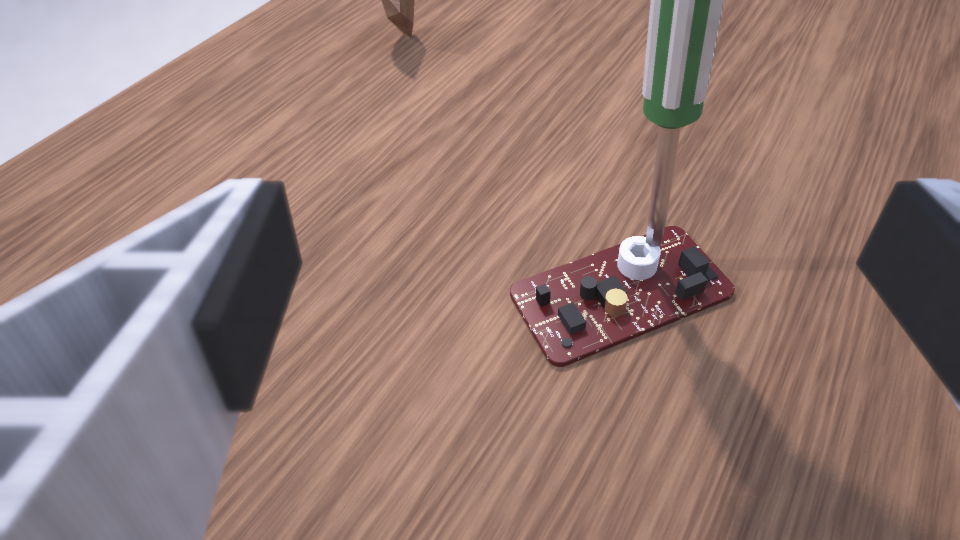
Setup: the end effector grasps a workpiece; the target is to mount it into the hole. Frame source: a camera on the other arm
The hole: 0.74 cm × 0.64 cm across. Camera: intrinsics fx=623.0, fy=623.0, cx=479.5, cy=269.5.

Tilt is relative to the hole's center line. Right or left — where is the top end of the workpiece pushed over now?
It is pushed over to the left.

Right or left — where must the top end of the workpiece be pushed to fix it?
It must be pushed to the right.

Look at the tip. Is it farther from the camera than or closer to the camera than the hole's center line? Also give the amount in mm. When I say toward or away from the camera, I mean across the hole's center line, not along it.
3.3 mm farther

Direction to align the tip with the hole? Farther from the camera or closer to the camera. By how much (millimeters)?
3.3 mm closer

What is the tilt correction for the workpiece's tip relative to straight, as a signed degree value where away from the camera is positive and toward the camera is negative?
-1.8°

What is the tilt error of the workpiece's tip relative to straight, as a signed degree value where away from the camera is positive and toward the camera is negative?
+1.8°

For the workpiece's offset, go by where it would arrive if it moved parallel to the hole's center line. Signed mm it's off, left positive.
-4.4 mm

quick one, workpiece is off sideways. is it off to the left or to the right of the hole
to the right
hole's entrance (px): [640, 249]
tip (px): [654, 241]
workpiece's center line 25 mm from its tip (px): [660, 193]
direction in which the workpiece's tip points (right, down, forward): [0.12, 0.64, 0.76]
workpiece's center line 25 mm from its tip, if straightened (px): [664, 192]
